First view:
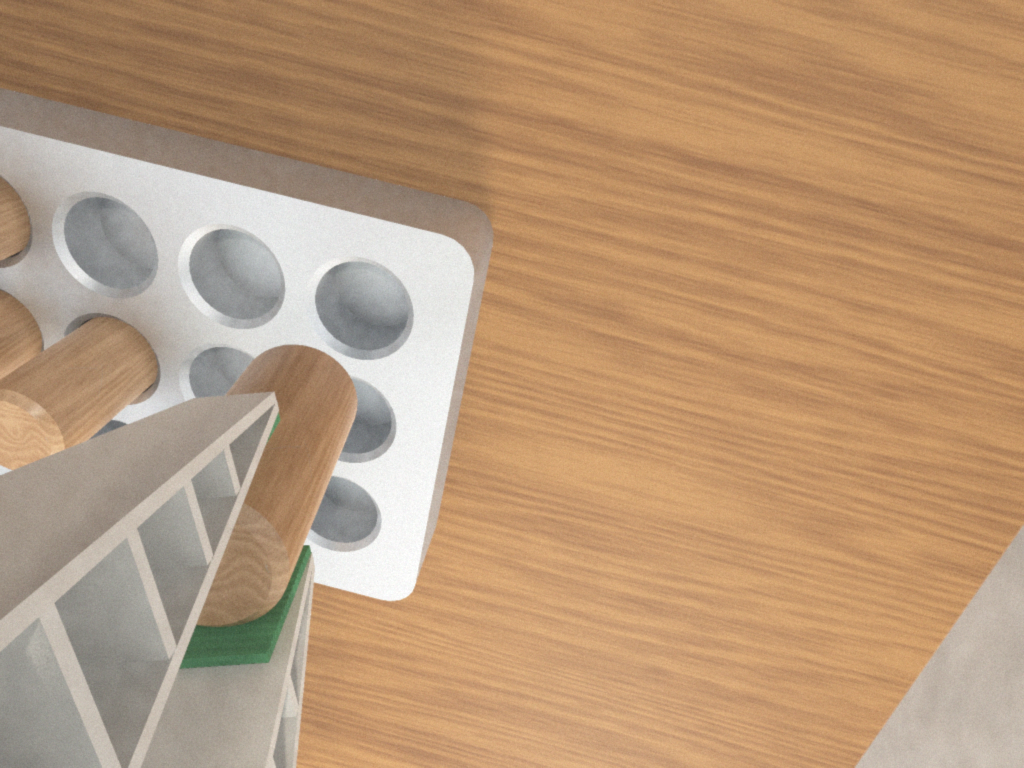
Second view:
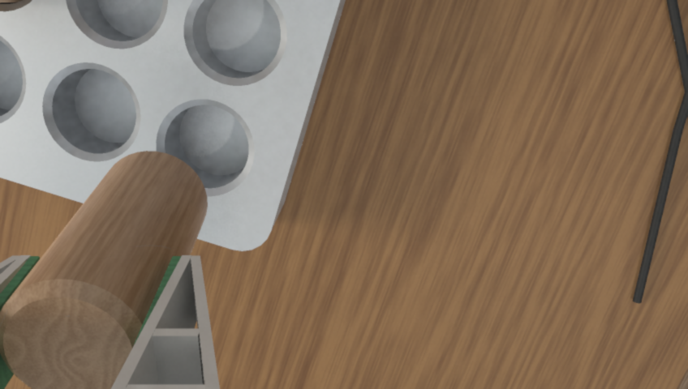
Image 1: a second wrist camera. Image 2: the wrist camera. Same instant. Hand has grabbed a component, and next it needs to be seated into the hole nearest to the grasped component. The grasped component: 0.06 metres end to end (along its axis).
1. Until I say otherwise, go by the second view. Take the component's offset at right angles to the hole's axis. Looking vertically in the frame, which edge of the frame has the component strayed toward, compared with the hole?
The bottom edge
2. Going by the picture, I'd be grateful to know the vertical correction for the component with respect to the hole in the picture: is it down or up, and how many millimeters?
Up, 1.7 mm
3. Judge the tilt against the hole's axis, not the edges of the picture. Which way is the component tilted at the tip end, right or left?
Left
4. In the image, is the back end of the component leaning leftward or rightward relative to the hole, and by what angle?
Rightward, 3.3°
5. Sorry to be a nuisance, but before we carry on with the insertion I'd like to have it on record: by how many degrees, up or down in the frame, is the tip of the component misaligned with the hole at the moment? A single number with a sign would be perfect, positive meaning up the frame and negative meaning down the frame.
+8.4°
